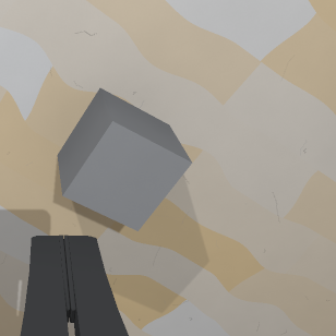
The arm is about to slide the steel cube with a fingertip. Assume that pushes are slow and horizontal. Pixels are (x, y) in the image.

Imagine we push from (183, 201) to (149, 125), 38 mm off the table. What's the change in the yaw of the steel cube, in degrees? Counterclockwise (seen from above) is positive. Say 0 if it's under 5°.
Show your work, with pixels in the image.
In the image, it goes mostly up.
The center of mass is at (118, 158). Projected to the push's height, it's at (123, 170).
The push's line passes right of the center of mass.
Pushing up, right of the center of mass, turns it counterclockwise.
Answer: 45
